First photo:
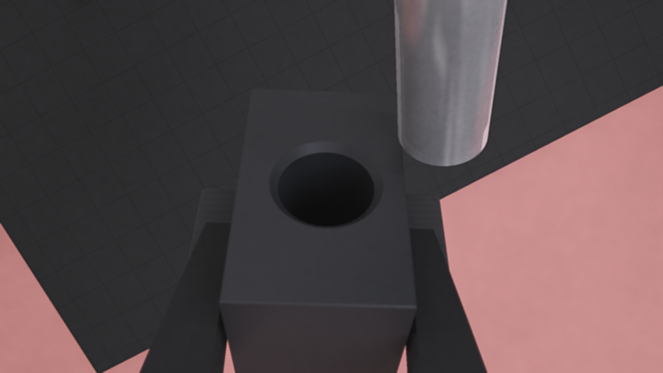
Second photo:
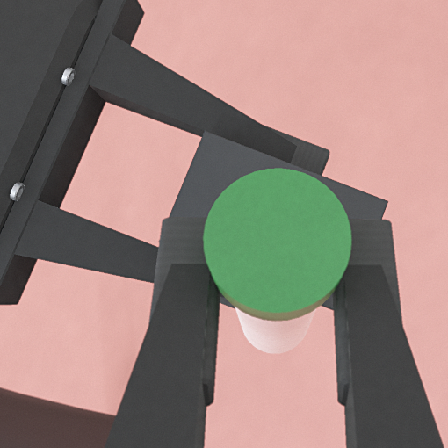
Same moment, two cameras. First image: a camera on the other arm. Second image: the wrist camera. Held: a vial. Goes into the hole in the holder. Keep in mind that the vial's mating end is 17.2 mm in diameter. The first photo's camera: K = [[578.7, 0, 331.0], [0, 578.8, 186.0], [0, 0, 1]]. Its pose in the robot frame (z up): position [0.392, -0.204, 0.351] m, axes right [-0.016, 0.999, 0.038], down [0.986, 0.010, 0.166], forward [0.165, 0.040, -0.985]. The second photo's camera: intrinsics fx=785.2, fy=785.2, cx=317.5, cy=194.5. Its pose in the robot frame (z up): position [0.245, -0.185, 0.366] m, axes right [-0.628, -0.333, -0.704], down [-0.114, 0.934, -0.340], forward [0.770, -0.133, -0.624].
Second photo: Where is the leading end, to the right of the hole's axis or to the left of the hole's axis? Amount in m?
right, 0.0011 m
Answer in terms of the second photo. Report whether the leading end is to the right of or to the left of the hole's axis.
right
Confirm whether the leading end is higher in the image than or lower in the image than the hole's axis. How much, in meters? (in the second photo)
lower, 0.0246 m
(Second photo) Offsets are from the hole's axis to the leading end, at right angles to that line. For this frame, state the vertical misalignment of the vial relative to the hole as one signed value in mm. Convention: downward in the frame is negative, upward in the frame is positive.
-24.6 mm
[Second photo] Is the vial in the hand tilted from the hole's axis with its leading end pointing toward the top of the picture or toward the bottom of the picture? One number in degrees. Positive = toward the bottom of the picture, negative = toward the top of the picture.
8
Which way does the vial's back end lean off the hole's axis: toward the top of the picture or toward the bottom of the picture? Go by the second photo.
up
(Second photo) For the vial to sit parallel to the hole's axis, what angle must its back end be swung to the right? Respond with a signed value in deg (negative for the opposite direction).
-2
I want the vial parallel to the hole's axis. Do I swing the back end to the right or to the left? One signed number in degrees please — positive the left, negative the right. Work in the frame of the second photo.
2
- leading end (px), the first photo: (442, 136)
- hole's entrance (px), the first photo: (326, 182)
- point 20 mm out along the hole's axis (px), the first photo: (330, 102)
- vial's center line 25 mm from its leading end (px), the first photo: (448, 30)
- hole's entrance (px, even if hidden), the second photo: (272, 224)
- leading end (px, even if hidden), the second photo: (275, 319)
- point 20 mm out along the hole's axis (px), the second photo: (269, 216)
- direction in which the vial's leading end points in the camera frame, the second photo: [-0.06, 0.27, 0.96]
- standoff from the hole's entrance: 0.0034 m
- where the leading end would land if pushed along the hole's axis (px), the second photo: (275, 319)
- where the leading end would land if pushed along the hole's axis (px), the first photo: (439, 148)
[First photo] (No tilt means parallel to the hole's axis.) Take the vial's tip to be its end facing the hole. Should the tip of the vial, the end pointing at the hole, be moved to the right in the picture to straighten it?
No
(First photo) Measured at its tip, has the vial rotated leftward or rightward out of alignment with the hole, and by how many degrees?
Rightward, 8°
